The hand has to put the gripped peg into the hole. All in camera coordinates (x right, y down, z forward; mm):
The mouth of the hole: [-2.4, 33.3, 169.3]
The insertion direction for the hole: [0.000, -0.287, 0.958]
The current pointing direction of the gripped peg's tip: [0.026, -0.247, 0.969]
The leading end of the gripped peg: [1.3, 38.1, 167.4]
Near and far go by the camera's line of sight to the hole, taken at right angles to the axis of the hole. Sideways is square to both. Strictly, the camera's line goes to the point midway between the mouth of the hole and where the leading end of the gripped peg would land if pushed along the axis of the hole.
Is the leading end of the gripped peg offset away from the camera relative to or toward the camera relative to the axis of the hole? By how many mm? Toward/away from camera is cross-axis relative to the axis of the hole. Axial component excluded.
away, 4 mm
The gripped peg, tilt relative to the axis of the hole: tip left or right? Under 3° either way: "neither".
neither
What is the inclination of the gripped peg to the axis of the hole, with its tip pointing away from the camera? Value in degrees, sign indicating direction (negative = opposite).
2
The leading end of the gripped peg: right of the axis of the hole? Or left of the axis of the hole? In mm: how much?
right, 4 mm
